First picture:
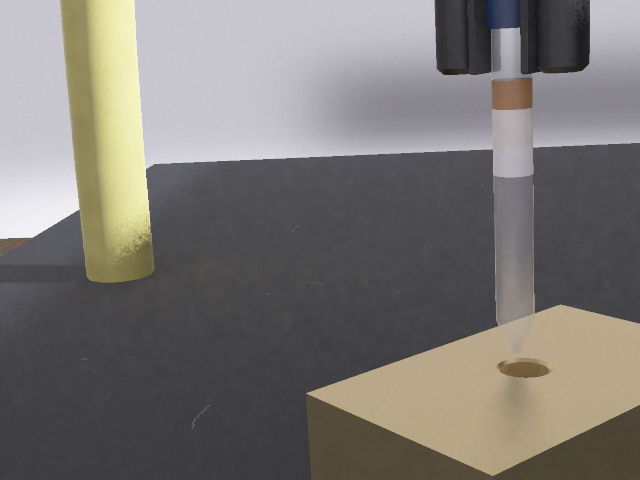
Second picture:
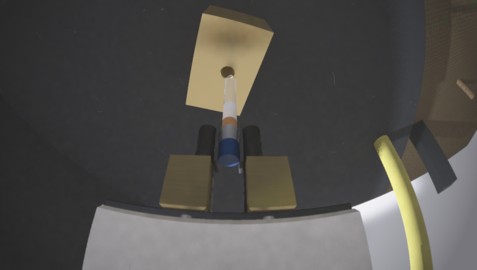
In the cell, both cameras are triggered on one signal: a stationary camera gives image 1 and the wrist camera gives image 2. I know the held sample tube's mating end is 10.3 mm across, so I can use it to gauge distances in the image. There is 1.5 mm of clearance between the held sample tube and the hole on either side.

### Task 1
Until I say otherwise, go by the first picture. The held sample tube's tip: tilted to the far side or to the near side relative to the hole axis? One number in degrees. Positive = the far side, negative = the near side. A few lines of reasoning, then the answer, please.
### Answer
If it were straight, the held sample tube would be seen about 70° from end-on
It's seen about 70° from end-on
Its rear end leans 70 - 70 = 0°
=> 0
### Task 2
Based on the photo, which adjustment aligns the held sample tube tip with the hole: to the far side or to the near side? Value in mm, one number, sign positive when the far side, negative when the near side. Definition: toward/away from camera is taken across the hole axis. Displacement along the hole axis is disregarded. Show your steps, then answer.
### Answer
The first picture: tip at (515, 351), hole at (524, 367)
The second picture: tip at (230, 75), hole at (227, 72)
Let g be the gap along the axis, d the offset away from the first picture's camera, and s the offset to the right in the first picture
s ≈ -2.4 mm
In the first picture it looks 4.3 mm out along the axis: 0.93 g + 0.36 d = 4.3
In the second picture it looks 2.8 mm out along the axis: 0.47 g + 0.77 d + 0.43 s = 2.8
Solving: g = 3.5 mm, d = 2.8 mm
=> -2.8
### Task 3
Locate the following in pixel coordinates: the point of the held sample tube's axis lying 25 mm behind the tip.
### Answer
(514, 263)
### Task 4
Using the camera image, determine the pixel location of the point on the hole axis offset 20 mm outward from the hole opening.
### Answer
(524, 297)
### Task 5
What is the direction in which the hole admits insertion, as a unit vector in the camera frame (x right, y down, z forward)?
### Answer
[0.06, 0.97, 0.23]
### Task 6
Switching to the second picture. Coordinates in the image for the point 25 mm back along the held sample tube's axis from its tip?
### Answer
(230, 89)
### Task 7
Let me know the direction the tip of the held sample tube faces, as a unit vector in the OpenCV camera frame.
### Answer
[0.01, -0.73, 0.68]
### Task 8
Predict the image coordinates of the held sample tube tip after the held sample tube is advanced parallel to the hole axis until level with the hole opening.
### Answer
(230, 74)
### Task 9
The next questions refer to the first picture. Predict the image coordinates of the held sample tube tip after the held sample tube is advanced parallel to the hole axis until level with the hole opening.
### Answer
(515, 363)
